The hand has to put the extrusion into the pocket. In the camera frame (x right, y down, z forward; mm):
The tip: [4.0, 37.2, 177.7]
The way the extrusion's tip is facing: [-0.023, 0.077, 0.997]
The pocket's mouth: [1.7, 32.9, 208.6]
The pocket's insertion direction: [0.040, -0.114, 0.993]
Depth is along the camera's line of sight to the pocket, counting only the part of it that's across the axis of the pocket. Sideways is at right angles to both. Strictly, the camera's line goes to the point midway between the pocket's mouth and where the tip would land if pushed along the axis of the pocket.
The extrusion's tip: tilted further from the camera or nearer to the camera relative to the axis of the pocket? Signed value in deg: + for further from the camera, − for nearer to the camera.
11
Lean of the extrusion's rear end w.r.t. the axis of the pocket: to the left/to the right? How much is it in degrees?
3° right
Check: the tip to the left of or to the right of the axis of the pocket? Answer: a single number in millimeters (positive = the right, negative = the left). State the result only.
3.6
